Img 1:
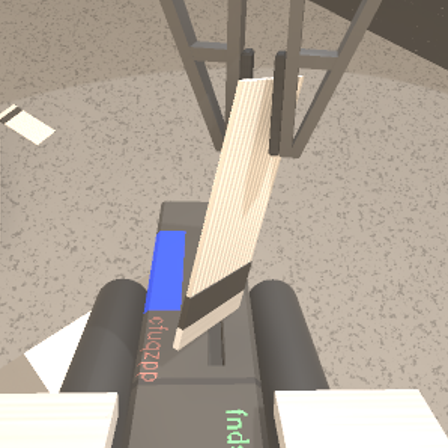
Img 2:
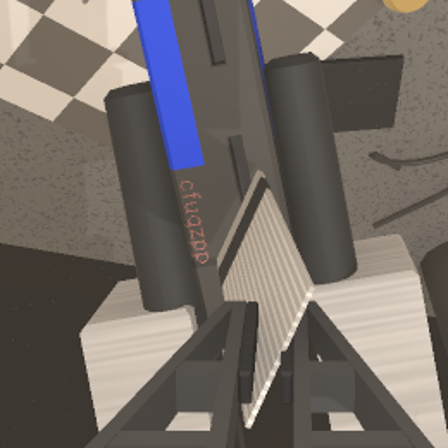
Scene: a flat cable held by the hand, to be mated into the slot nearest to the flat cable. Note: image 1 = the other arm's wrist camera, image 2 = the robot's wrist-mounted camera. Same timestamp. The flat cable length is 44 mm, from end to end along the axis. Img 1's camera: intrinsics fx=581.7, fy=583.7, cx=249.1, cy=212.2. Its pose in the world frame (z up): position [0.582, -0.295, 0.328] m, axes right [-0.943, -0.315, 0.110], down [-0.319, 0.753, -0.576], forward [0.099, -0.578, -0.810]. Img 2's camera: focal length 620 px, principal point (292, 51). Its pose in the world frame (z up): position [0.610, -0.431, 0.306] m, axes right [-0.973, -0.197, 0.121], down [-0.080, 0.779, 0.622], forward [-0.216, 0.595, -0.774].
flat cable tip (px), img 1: (208, 326)
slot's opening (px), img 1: (215, 327)
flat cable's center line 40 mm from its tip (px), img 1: (267, 103)
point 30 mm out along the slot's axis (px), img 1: (220, 173)
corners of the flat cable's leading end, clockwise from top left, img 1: (172, 347), (234, 304), (239, 307), (177, 350)
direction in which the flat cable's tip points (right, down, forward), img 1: [-0.25, 0.89, 0.39]
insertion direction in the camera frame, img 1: [-0.05, 0.90, 0.42]
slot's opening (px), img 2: (244, 186)
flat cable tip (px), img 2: (239, 215)
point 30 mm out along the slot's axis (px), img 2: (228, 267)
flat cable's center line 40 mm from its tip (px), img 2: (274, 339)
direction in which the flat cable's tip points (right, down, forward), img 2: [-0.19, -0.13, 0.97]
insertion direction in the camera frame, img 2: [0.00, -0.17, 0.99]
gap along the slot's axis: 3 mm
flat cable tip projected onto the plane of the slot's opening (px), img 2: (241, 208)
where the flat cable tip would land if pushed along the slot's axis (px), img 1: (207, 342)
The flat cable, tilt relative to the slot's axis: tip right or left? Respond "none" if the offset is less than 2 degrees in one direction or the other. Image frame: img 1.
left
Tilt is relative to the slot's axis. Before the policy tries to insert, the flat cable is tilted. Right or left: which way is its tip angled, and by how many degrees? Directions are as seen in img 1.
Left, 11 degrees
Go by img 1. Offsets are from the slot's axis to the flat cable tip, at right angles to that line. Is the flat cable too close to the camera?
Yes.
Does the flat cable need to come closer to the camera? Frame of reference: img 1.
No.
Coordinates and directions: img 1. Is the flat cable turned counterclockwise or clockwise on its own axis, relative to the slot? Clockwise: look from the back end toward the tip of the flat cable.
clockwise
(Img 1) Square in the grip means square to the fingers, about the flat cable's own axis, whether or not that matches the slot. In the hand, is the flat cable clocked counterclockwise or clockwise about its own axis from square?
clockwise
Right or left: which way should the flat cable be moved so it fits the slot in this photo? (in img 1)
right
